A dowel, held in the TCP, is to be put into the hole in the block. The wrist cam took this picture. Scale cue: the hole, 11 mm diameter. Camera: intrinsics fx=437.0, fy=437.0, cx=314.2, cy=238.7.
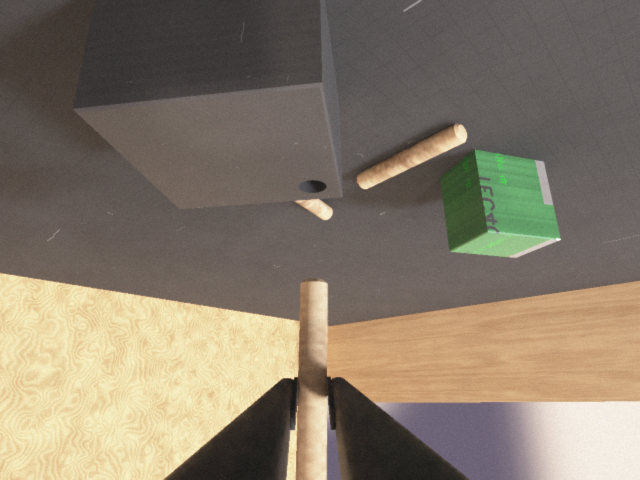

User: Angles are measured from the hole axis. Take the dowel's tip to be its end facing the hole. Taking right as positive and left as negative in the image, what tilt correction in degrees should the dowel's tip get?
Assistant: -2°
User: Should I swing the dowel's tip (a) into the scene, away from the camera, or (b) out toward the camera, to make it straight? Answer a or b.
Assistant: a
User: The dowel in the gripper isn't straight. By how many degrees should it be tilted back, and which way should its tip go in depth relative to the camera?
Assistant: 2°, tip away from the camera
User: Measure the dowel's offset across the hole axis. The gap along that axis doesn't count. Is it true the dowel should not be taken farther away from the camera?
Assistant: Yes
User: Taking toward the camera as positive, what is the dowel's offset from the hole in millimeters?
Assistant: -4.5 mm
